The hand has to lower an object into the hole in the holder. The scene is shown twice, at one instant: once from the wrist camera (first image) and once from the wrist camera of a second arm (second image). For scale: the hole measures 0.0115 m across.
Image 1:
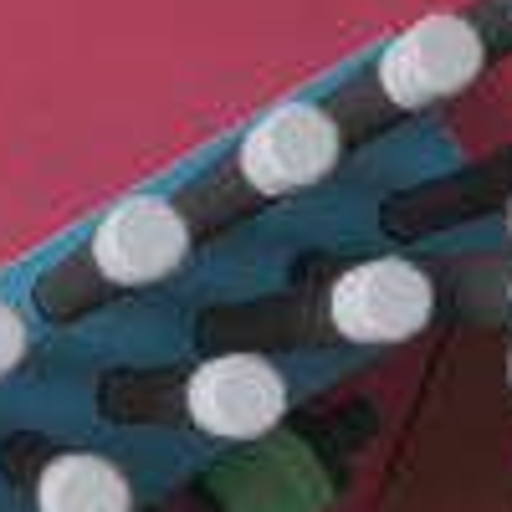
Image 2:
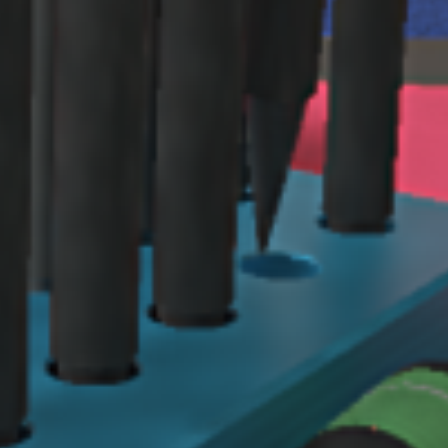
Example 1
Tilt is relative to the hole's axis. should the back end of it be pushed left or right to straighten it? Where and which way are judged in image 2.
left

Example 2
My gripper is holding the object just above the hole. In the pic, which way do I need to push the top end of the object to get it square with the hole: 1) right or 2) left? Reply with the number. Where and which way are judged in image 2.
2

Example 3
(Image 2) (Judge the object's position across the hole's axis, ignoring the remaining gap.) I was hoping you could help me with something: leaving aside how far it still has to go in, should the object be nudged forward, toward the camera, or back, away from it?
back

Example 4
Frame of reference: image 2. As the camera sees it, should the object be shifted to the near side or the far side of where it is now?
the far side

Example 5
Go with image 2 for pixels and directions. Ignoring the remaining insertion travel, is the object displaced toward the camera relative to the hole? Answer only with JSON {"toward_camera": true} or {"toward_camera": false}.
{"toward_camera": true}

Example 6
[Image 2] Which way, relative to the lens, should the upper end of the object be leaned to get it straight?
Away from the lens

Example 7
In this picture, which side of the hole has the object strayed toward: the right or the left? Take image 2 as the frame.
It has strayed toward the left.

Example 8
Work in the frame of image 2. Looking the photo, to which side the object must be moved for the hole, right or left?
Right
